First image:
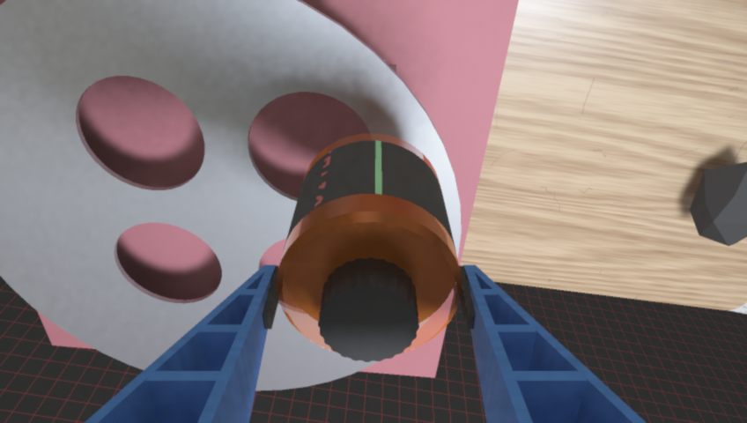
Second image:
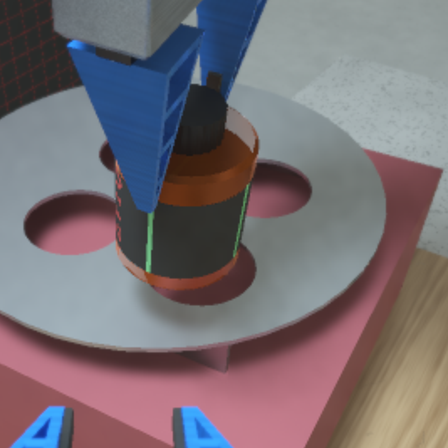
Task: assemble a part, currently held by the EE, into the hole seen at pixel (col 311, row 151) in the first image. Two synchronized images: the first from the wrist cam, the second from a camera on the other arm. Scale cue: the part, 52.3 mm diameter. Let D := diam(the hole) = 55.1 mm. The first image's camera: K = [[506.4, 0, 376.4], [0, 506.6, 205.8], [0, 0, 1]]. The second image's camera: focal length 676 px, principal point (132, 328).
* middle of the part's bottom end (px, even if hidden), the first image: (371, 196)
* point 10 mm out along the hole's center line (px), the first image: (307, 163)
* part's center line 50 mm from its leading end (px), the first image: (369, 278)
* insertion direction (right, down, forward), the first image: [0.04, -0.57, 0.82]
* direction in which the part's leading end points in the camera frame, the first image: [0.00, -0.50, 0.87]
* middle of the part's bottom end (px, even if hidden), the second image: (176, 247)
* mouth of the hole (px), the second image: (199, 265)
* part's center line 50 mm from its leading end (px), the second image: (185, 151)
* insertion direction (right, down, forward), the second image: [0.04, 0.68, 0.73]
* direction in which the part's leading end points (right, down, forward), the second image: [-0.02, 0.62, 0.79]
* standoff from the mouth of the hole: 33.5 mm
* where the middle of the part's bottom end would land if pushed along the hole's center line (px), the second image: (175, 302)
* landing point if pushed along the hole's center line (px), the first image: (375, 153)

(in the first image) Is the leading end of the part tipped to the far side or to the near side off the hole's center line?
far side

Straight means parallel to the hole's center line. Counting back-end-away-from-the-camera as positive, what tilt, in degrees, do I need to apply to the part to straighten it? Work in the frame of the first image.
5 degrees

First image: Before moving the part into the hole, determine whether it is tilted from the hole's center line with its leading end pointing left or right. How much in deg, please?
left, 1 deg

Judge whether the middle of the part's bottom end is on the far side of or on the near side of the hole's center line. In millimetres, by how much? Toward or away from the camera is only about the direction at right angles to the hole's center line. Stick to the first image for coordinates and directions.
near side, 6.0 mm

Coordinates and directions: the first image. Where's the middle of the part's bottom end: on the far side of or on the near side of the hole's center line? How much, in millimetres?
near side, 6.0 mm

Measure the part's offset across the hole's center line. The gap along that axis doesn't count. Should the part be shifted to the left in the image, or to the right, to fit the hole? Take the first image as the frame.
It should be shifted to the left.
